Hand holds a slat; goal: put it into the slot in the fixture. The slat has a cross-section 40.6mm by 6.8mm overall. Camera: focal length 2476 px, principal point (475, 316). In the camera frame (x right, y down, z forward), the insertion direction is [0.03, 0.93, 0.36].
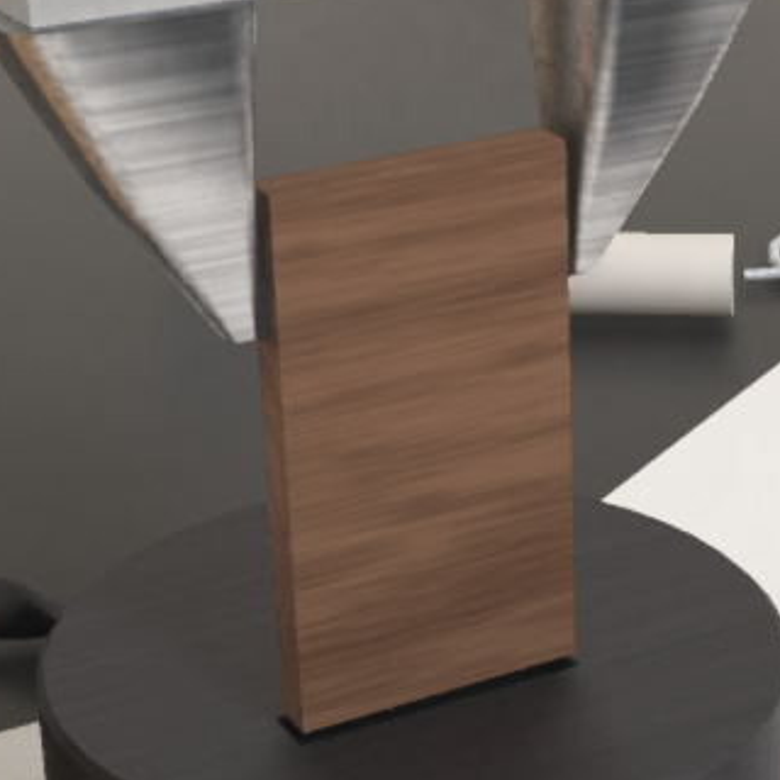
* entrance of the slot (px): (430, 690)
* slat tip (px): (431, 682)
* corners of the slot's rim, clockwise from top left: (279, 718), (549, 642), (575, 664), (302, 742)
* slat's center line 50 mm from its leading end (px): (416, 336)
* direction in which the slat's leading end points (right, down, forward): [0.03, 0.93, 0.37]
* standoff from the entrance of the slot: 1.3 mm
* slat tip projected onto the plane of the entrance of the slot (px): (431, 691)
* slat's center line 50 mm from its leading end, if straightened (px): (418, 335)
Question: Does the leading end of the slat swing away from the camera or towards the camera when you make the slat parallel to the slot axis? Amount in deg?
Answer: towards, 1°
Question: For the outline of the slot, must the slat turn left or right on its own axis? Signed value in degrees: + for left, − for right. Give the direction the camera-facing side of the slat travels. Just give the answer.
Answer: 0
